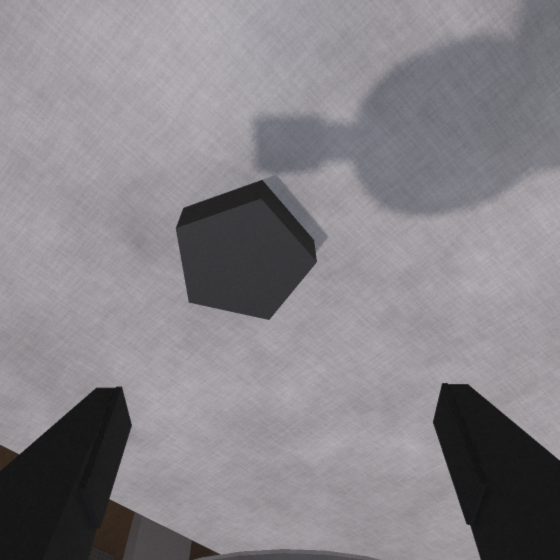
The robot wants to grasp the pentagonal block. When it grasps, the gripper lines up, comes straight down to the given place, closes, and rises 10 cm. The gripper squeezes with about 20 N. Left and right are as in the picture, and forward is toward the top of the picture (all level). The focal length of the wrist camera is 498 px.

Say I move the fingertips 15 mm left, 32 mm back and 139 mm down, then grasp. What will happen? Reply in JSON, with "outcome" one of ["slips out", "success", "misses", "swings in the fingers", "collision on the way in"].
{"outcome": "success"}

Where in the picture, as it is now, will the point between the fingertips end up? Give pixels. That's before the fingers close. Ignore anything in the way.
[252, 247]

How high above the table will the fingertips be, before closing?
2 mm

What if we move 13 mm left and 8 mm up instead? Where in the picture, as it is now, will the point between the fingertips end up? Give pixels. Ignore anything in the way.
[230, 429]

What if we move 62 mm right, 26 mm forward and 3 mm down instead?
[537, 318]

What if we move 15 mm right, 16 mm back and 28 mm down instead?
[326, 373]

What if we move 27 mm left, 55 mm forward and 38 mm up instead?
[93, 335]
